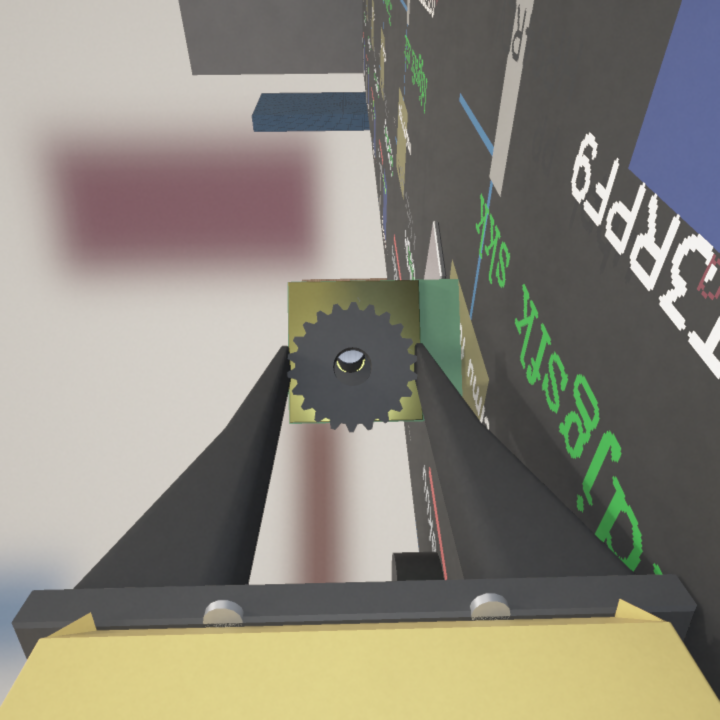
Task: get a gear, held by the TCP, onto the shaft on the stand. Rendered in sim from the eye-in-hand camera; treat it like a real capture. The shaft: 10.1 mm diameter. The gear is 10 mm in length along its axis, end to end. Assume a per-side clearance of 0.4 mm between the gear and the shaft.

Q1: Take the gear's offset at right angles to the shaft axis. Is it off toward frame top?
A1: No

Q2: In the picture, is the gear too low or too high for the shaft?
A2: It's too low in the picture.

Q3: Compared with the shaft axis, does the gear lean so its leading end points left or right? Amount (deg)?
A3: 0°

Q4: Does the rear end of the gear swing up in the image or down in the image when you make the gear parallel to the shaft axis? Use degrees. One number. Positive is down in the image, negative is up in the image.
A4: 0

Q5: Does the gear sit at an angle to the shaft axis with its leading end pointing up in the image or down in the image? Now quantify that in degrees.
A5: 0°
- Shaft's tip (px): (349, 348)
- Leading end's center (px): (352, 368)
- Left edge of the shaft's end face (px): (335, 348)
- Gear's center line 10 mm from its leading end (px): (352, 366)
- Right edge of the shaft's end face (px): (364, 348)
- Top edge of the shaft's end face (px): (349, 333)
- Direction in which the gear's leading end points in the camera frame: [-0.01, 0.07, 1.00]

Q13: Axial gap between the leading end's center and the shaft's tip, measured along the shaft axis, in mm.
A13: Unclear from nearly end-on: roughly 0 to 12 mm. A look from the side would settle it.
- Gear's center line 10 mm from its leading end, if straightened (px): (352, 366)
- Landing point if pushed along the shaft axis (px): (352, 368)
